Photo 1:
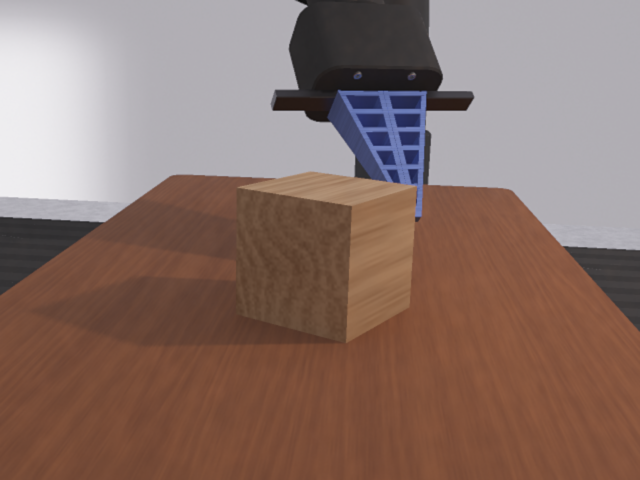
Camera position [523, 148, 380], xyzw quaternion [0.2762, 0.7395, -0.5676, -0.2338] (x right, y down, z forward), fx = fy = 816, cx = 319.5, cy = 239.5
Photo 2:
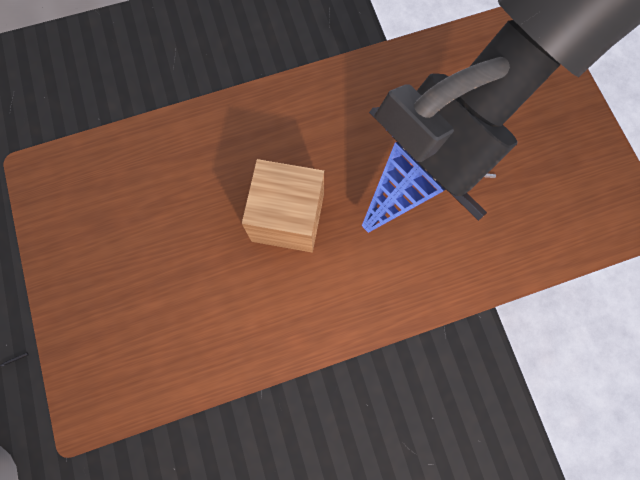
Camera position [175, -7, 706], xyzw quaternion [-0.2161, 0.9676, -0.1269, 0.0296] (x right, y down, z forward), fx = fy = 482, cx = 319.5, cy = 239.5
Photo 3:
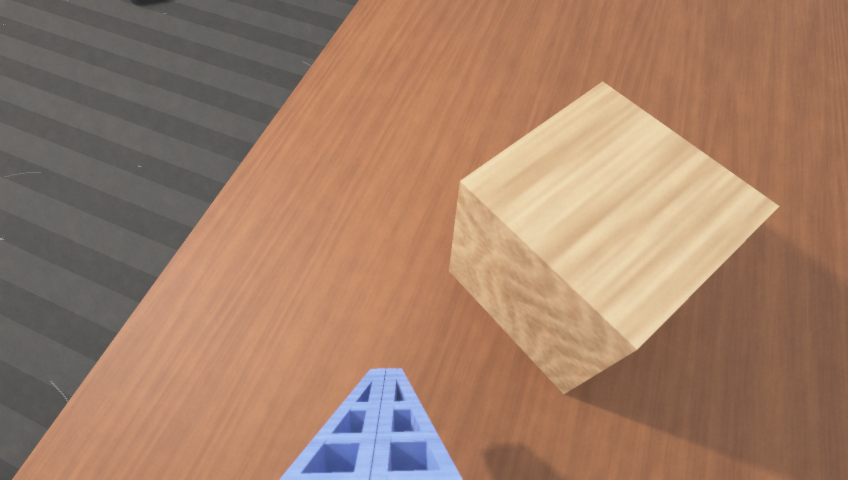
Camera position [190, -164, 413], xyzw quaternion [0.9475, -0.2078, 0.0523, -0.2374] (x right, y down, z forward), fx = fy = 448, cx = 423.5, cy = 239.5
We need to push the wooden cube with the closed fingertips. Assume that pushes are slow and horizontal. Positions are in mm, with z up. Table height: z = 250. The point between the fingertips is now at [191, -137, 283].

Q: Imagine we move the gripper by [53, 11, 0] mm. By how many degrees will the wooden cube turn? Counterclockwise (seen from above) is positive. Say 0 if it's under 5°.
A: 0
